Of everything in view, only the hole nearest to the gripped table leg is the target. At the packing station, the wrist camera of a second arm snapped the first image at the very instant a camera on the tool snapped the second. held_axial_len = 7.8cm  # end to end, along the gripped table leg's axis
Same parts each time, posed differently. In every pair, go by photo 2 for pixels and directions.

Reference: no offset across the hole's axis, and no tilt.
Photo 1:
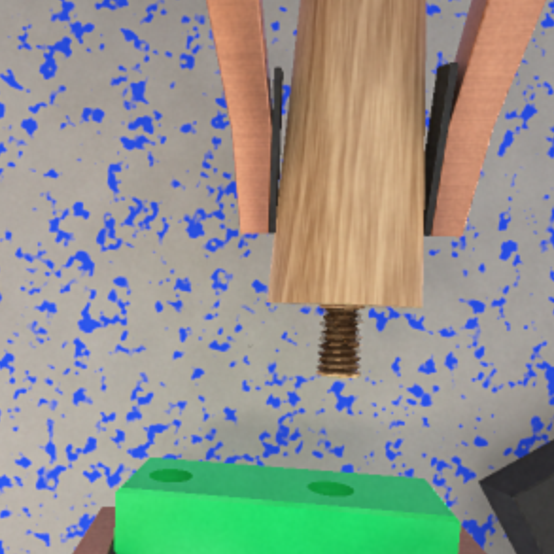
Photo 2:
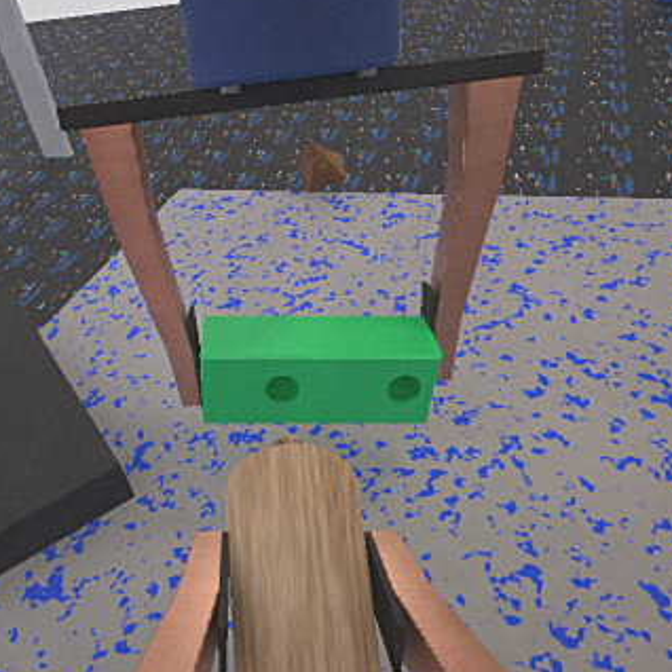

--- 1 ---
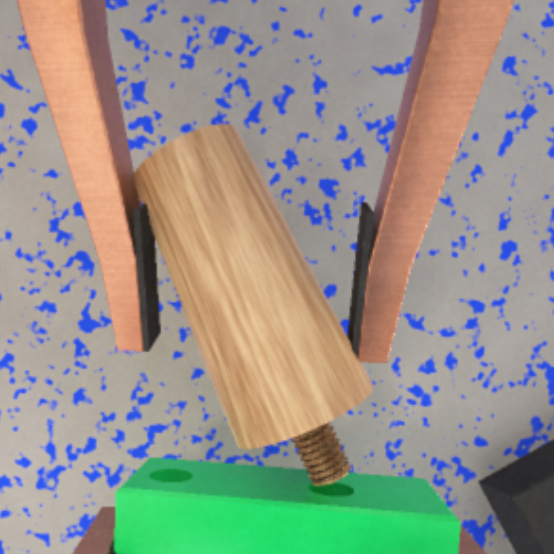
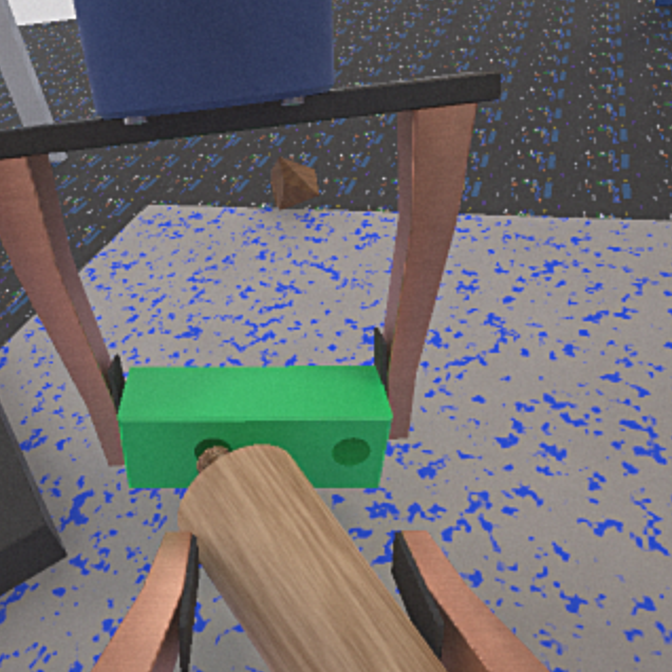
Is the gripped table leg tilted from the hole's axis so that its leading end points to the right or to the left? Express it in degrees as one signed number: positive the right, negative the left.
-27.1
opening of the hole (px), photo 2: (213, 452)
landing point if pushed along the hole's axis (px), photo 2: (213, 452)

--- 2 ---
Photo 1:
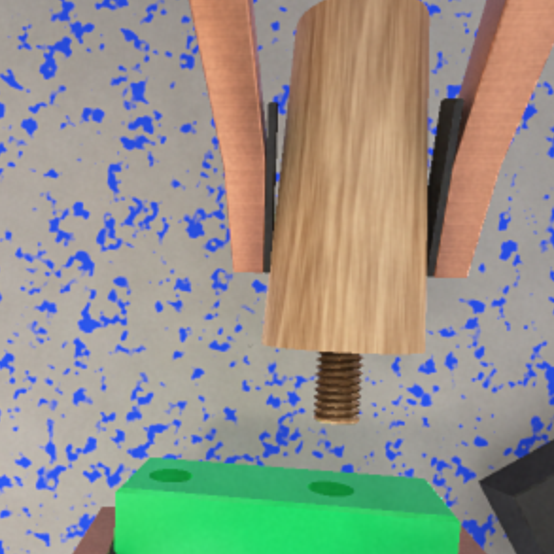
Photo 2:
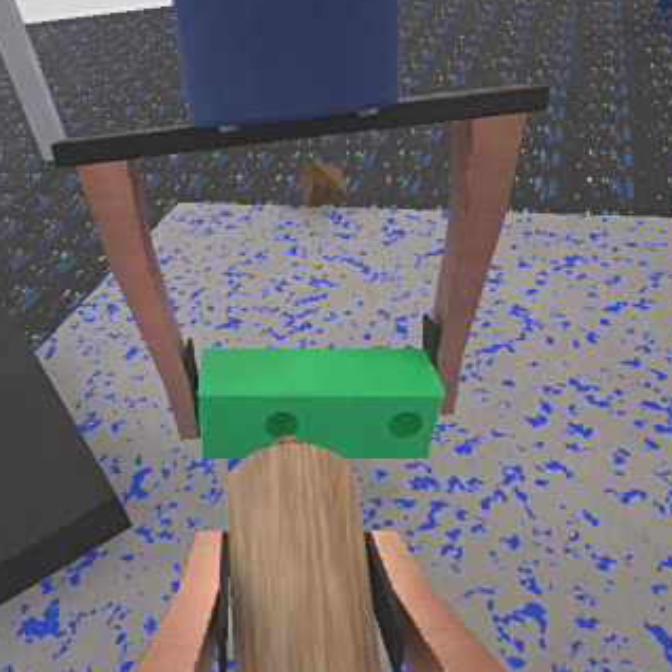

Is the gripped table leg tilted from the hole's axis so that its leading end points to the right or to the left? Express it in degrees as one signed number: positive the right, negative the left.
0.0
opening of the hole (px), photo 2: (281, 425)
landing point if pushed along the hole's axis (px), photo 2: (283, 407)

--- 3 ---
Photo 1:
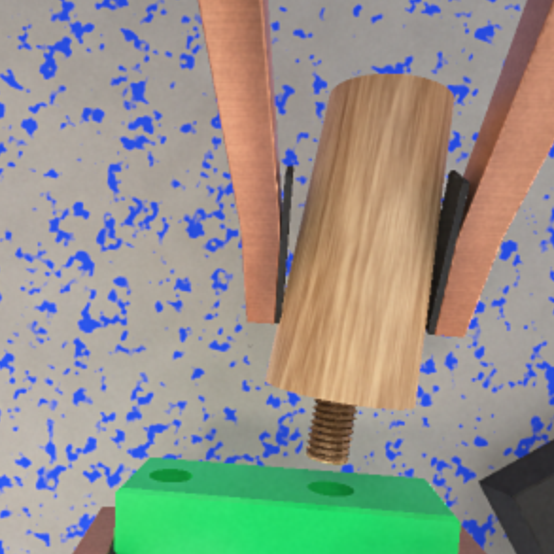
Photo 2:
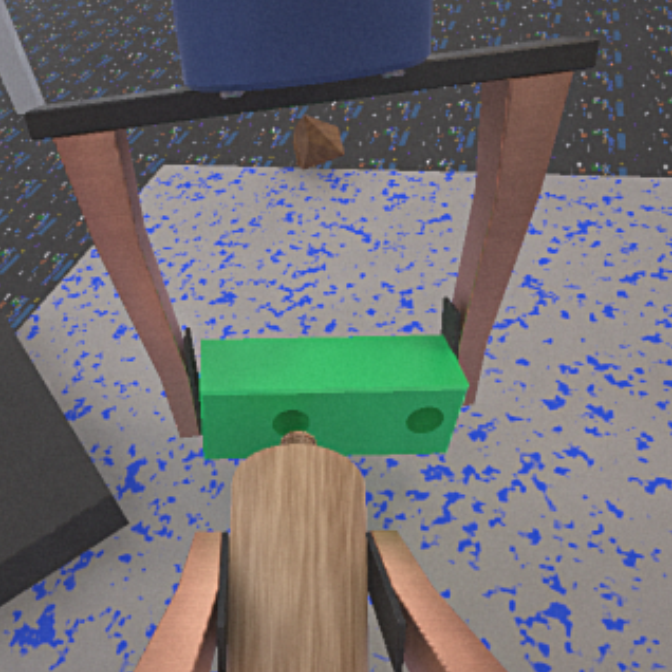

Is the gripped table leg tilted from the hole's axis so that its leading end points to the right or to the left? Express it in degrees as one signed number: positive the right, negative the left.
6.3
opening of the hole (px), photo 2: (291, 423)
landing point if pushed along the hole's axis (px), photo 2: (295, 424)

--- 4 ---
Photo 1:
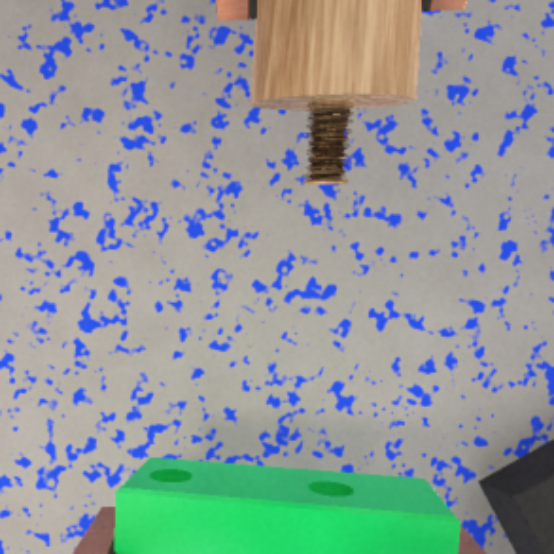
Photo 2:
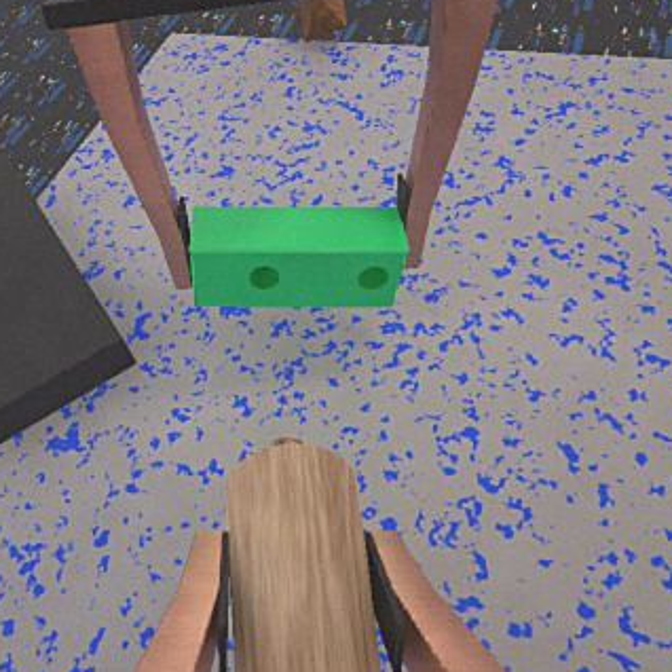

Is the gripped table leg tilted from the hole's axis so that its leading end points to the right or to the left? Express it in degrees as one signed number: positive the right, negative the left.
-1.3
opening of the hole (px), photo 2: (264, 278)
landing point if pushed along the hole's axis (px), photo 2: (279, 277)
